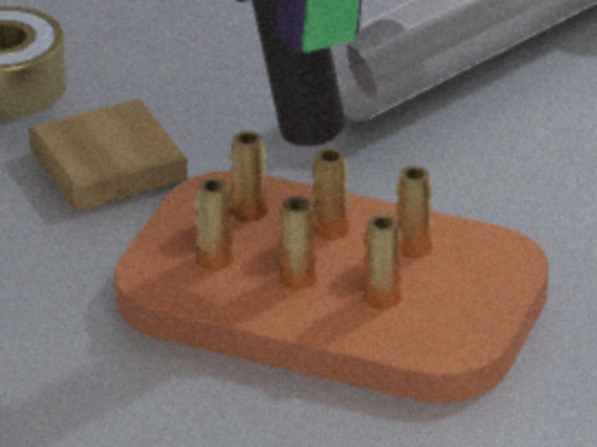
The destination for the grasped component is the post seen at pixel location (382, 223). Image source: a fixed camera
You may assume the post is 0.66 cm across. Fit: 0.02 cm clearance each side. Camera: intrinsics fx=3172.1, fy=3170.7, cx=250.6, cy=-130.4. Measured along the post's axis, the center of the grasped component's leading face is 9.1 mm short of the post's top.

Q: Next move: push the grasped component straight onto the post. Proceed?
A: Not yet. Tilt the grasped component's rear end 8.6° right and 5.2° farther from the camera, pivoting on its bottom. Move the grasped component 12 mm right and 16 mm closer to the camera. Then push it straight on.
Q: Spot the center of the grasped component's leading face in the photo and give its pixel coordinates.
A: (312, 126)
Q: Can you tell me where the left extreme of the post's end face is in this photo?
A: (367, 223)
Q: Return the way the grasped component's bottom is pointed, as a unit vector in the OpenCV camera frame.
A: [0.17, 0.82, 0.55]
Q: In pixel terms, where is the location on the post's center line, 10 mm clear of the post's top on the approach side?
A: (382, 174)
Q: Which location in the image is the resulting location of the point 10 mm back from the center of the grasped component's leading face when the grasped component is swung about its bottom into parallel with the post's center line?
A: (312, 77)
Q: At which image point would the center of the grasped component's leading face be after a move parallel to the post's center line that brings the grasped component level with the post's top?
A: (313, 170)
